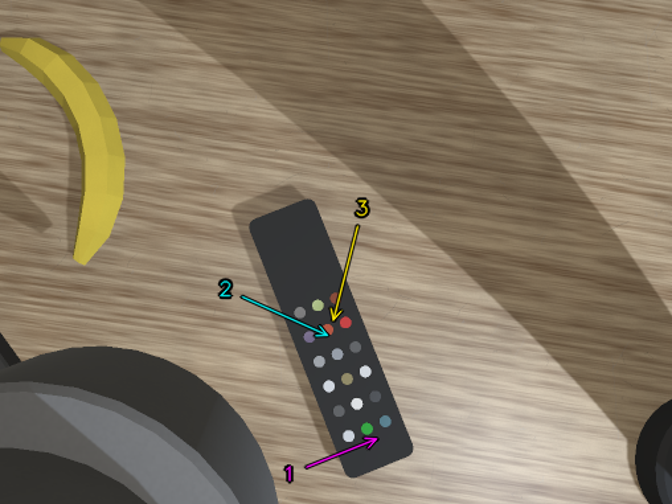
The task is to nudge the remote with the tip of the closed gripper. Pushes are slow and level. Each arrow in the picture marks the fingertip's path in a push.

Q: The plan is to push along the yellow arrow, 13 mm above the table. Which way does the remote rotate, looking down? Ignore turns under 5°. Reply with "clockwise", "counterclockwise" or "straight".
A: counterclockwise
